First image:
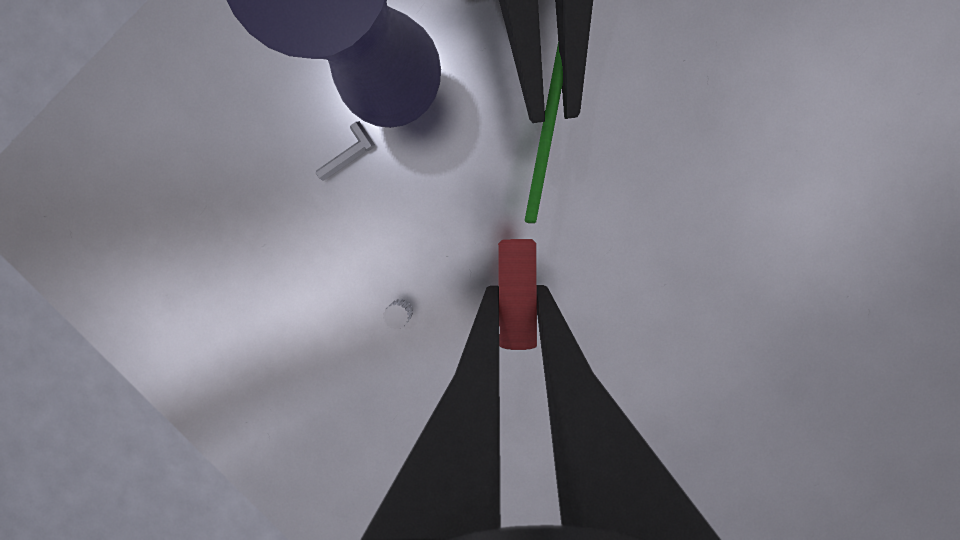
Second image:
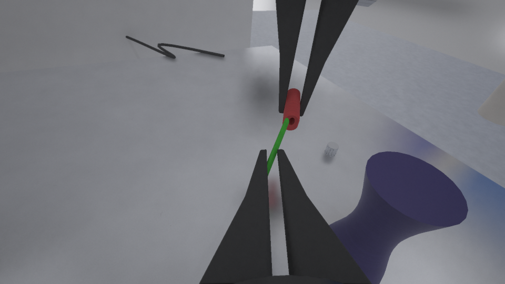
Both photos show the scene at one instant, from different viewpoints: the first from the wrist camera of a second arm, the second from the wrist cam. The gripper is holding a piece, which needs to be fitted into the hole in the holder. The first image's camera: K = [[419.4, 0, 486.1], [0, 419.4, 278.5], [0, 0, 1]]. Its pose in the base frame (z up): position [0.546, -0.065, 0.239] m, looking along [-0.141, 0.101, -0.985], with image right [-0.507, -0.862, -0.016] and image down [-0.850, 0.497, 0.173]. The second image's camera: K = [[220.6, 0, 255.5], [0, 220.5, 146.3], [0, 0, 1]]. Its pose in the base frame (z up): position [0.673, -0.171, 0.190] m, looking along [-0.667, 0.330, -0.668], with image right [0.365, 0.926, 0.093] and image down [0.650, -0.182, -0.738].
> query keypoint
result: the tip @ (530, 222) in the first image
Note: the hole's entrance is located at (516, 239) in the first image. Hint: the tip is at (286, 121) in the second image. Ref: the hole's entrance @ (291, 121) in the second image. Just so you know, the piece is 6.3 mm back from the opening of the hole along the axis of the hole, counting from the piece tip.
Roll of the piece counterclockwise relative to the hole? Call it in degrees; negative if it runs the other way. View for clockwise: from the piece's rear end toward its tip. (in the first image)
+6.6

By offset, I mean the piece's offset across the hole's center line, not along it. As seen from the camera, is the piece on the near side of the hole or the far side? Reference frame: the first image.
near

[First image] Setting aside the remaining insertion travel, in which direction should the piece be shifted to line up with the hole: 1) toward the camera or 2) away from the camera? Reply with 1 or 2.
2

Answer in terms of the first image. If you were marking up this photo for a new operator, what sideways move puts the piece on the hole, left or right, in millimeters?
Left, 5 mm

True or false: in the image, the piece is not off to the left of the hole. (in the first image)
True

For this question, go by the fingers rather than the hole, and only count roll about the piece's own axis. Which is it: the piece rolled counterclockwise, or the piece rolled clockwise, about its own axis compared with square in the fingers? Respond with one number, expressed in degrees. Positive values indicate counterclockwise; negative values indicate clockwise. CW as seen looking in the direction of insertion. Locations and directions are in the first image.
-1.0

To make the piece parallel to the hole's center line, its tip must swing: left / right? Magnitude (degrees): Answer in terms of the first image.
Right, 11.3°

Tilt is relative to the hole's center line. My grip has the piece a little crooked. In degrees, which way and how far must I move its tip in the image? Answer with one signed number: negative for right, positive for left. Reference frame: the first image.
-11.3°

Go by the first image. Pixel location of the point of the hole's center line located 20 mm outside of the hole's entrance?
(515, 189)

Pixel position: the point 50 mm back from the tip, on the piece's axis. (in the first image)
(554, 92)

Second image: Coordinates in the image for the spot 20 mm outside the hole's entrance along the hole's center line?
(290, 136)

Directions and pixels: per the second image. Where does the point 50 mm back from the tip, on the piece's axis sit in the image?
(270, 161)

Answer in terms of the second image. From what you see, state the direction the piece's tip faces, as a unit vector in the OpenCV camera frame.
[0.34, -0.69, 0.64]

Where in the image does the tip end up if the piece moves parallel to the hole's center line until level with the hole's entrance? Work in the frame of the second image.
(287, 116)

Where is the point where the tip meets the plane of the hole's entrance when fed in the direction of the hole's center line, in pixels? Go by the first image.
(530, 239)
